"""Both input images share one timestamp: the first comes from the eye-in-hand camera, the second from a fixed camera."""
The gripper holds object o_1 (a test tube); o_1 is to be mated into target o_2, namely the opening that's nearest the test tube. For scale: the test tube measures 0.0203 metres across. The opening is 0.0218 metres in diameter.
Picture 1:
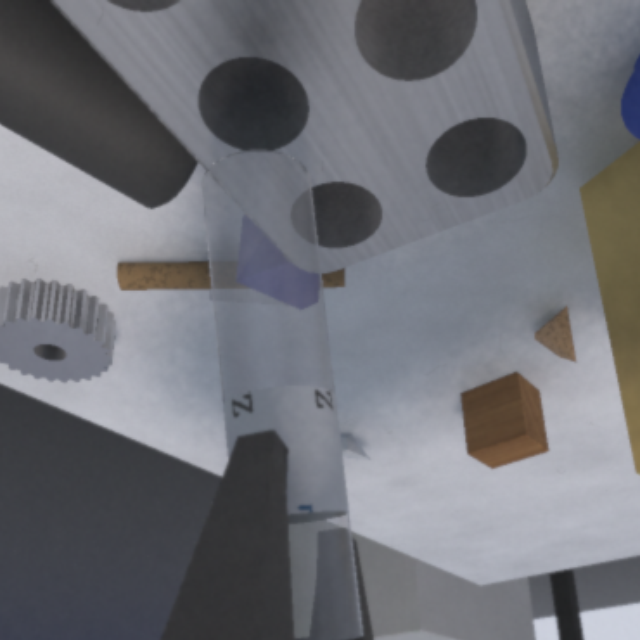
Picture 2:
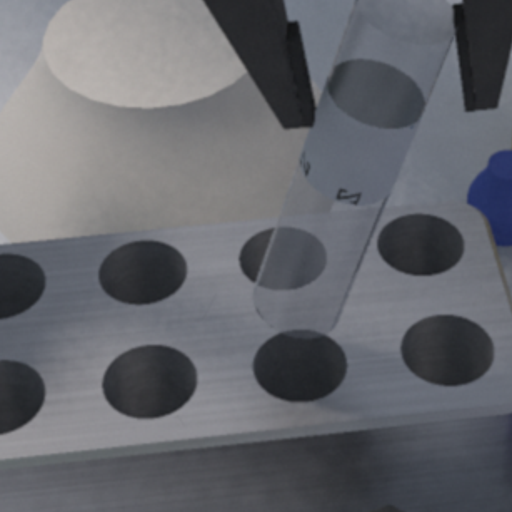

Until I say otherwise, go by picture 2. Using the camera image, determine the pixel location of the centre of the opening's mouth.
(300, 365)
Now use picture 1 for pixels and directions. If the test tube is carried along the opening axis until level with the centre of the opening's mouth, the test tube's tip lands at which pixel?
(256, 103)
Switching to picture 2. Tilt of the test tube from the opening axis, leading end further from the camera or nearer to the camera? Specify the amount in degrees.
1° further
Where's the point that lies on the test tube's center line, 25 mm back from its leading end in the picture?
(325, 228)
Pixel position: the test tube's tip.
(295, 305)
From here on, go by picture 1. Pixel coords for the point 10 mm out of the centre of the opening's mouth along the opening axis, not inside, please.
(253, 146)
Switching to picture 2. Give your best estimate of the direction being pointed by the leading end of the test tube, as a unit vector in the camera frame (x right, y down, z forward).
[-0.25, 0.75, 0.61]
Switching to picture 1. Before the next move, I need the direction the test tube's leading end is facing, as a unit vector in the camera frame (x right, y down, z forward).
[-0.11, -0.99, 0.11]
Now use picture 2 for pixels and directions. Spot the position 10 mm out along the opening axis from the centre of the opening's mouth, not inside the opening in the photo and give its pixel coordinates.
(299, 335)
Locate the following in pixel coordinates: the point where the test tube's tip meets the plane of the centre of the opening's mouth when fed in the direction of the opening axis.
(297, 362)
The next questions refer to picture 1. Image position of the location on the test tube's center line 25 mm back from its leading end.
(269, 307)
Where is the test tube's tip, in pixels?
(255, 178)
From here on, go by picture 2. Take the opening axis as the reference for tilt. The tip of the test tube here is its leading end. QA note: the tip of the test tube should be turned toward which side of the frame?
Right
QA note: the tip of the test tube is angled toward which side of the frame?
Left
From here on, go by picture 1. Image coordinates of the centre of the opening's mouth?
(254, 107)
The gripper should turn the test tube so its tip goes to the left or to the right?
So the tip goes to the right.
